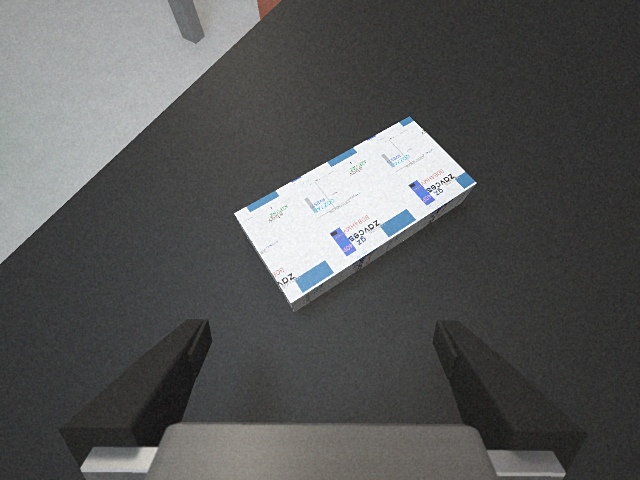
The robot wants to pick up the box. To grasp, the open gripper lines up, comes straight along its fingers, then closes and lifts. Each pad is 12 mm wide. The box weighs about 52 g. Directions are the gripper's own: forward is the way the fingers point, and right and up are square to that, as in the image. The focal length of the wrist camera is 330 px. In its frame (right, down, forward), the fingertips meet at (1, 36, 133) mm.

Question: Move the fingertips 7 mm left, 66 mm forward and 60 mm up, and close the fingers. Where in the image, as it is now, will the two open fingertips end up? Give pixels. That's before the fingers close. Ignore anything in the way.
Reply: (219, 146) and (399, 146)

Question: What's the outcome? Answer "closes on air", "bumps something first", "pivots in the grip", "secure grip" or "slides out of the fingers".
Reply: closes on air

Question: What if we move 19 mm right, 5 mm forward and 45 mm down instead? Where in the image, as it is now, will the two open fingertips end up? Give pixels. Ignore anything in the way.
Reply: (268, 395) and (457, 396)

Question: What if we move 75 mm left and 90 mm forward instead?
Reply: (138, 233) and (276, 233)
